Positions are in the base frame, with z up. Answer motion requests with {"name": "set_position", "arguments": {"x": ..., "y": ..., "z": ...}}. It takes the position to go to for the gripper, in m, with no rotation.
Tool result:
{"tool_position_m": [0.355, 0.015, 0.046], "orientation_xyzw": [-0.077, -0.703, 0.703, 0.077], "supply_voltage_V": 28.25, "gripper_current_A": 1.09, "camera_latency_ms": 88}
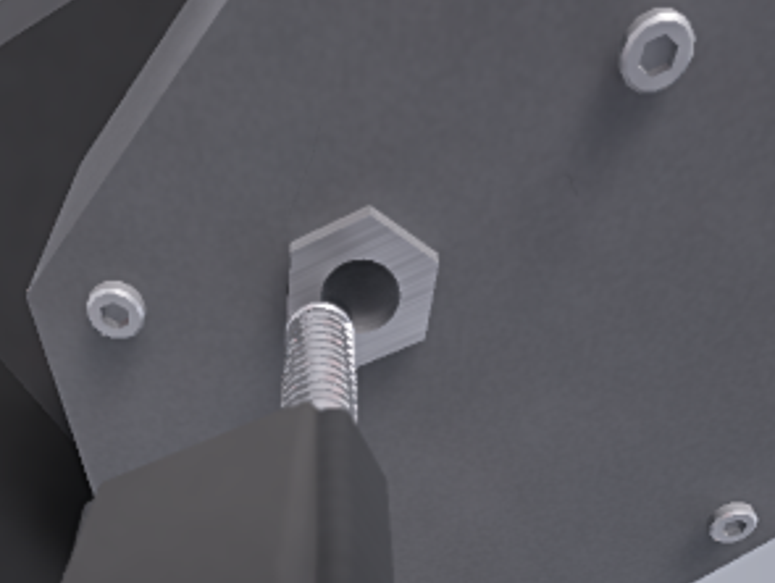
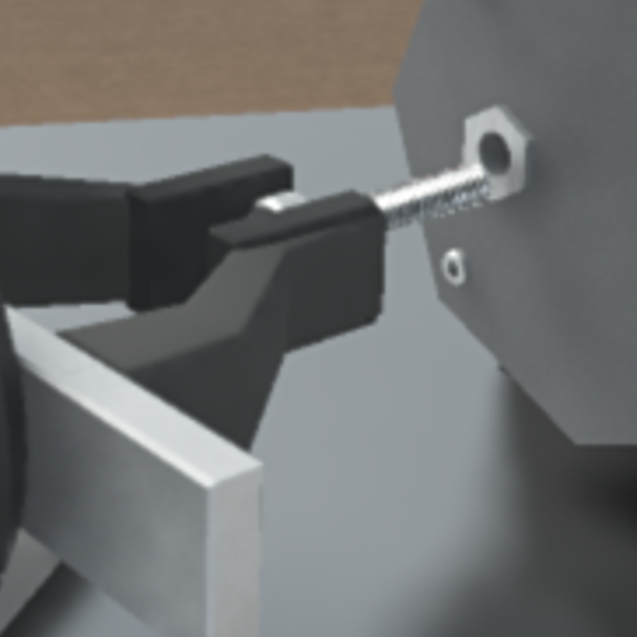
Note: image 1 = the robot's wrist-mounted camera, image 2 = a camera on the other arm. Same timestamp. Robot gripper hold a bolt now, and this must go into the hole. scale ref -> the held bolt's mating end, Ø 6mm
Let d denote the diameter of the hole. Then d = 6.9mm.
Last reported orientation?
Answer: [-0.077, -0.703, 0.703, 0.077]
